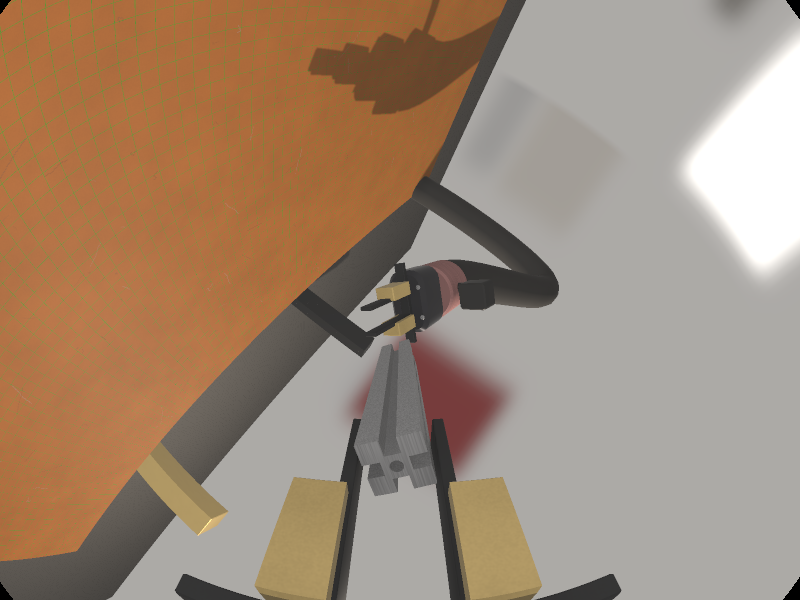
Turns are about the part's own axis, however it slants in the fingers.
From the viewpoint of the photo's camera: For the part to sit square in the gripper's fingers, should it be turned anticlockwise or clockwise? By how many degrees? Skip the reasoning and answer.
clockwise, 16 degrees

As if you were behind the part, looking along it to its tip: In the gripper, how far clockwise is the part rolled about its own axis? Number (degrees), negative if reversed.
-16

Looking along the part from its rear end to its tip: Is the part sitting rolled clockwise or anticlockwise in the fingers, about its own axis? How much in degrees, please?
anticlockwise, 16 degrees

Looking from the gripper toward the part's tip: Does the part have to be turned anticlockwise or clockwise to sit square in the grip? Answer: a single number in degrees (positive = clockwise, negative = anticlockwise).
16
